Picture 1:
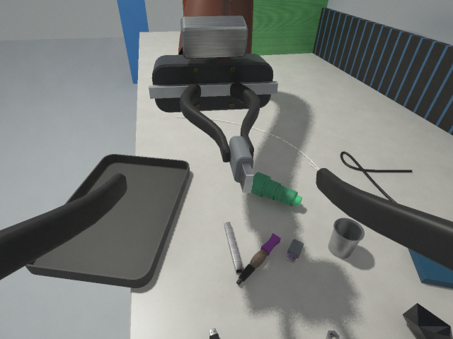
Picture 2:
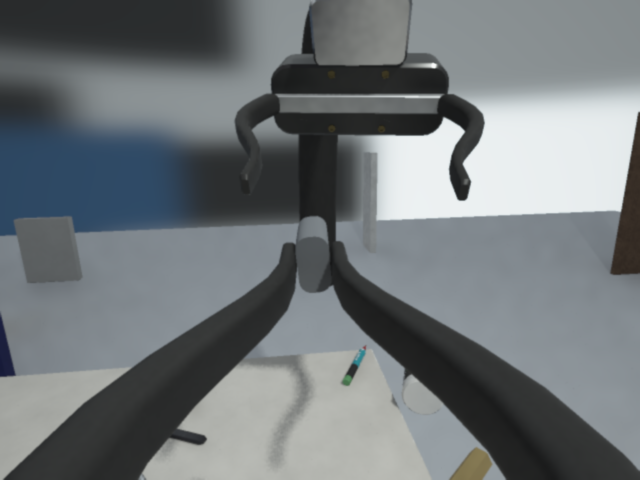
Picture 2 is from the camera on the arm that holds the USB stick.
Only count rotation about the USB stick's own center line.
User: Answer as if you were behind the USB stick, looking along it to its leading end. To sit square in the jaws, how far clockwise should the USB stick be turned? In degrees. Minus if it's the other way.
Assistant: 4.3
